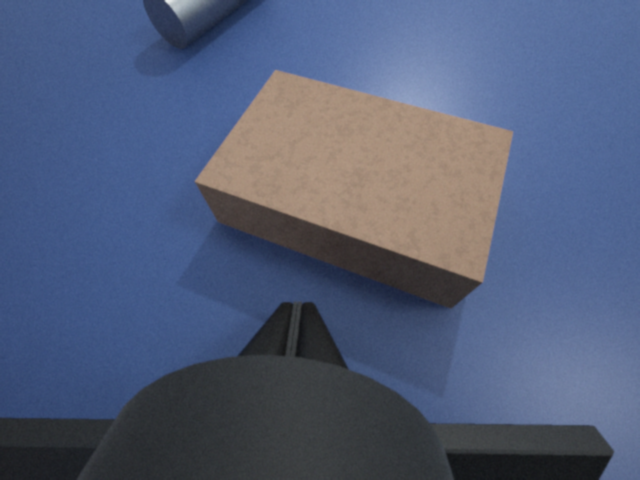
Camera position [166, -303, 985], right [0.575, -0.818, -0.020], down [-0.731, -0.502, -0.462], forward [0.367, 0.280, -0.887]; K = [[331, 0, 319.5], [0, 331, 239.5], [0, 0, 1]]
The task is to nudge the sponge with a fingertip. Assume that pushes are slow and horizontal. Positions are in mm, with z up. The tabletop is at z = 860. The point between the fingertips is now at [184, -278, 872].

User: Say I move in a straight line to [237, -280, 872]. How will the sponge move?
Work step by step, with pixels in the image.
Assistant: The push goes from [298, 316] to [381, 212].
In the image, it goes mostly up.
The center of mass is at [356, 179].
The push's line passes right of the center of mass.
Pushing up, right of the center of mass, turns it counterclockwise.
Answer: It slides, and turns counterclockwise by about 20° (seen from above).
